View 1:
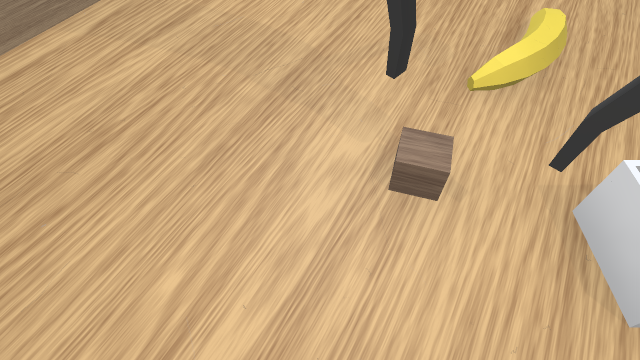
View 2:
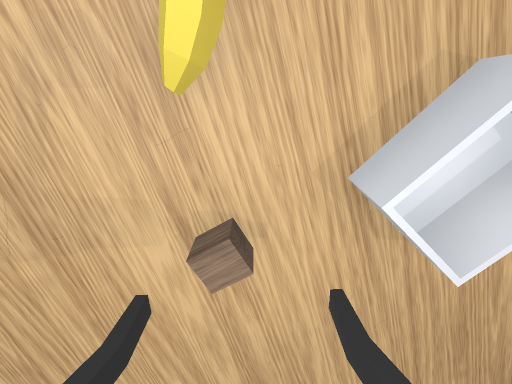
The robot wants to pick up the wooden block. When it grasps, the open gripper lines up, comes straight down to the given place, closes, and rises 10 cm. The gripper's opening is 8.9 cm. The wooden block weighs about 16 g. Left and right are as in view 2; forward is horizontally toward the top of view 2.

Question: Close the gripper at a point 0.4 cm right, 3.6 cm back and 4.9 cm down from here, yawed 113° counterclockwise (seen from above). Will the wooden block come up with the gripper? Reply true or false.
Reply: false
